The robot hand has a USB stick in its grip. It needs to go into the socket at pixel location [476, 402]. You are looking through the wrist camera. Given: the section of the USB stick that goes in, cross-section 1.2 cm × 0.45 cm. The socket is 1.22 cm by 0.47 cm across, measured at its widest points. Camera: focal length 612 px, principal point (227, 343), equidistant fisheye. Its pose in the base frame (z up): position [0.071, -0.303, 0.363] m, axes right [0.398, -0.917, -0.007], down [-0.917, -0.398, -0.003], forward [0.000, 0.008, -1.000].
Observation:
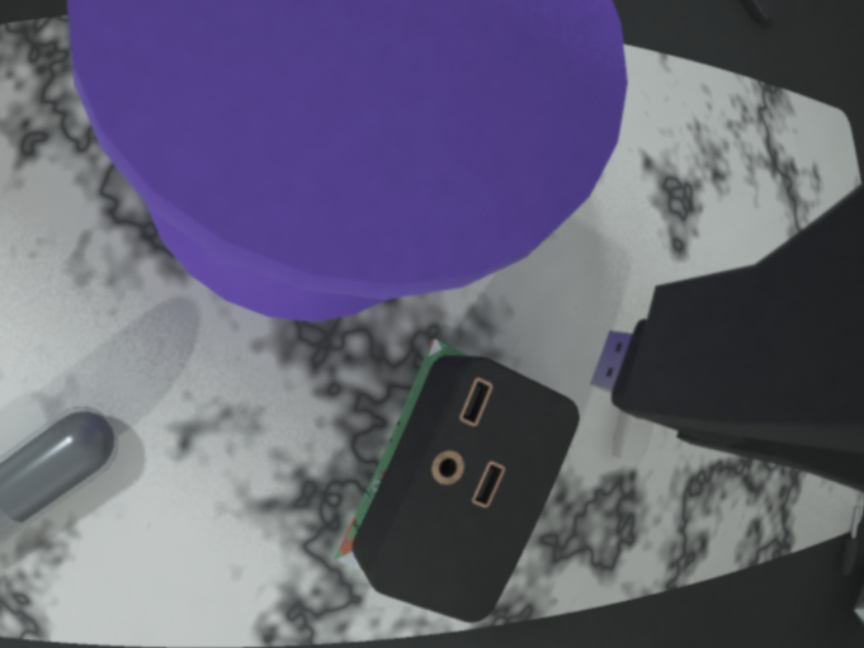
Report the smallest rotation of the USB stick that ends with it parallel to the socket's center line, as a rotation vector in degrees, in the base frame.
[-2, 5, 0]

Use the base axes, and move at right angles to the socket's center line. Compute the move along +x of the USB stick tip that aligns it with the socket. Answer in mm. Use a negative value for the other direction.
-14.5

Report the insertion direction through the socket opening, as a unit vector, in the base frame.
[0.00, 0.00, -1.00]

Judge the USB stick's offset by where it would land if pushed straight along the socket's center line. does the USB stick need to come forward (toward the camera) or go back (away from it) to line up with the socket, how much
forward, 3.3 mm

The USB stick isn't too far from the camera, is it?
Yes, it is.

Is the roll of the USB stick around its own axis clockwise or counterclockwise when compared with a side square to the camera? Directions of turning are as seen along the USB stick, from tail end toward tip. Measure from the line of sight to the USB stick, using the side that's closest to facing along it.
Clockwise

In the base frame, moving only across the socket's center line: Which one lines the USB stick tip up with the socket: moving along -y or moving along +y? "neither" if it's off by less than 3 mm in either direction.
neither

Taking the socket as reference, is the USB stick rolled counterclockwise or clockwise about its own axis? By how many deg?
2° counterclockwise

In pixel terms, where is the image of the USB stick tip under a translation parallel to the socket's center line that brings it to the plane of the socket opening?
(492, 356)

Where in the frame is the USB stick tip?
(606, 360)

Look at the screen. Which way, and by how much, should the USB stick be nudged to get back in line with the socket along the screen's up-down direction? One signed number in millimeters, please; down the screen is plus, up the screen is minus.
+14.1 mm

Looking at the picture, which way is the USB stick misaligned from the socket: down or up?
Up

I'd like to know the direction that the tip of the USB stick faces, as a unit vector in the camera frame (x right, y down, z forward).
[0.01, -0.09, 1.00]

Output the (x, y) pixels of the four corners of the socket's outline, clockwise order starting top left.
(477, 379), (490, 386), (474, 424), (461, 418)

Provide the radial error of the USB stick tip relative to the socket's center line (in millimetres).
14.5
